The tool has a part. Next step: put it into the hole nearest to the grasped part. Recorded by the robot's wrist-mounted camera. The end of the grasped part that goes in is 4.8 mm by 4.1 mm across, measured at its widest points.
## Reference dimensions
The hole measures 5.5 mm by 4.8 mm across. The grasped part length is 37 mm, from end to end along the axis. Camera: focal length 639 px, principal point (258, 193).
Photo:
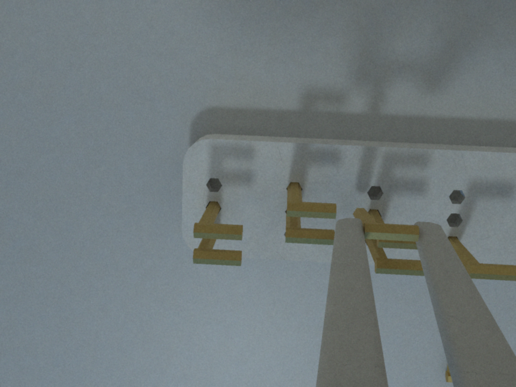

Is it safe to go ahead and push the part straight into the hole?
No. Swing the part's back end 6 deg down in the image, pivoting on its tip. Move the part 6.1 mm right and 4.9 mm up in the image. Then push it straight in.

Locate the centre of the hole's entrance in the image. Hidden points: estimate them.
(375, 193)

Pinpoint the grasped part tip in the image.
(359, 214)

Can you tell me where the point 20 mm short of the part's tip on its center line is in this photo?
(366, 223)

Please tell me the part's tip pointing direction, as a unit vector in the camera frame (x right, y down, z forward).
[0.06, -0.10, 0.99]

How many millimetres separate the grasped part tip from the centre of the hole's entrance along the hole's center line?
Unclear when looking along the axis: probably 0 to 22 mm. A side view would help.

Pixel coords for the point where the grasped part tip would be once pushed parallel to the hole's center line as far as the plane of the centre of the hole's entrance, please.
(356, 206)

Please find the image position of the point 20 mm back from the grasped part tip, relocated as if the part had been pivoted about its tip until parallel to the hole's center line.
(367, 230)

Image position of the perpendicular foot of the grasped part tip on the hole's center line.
(379, 199)
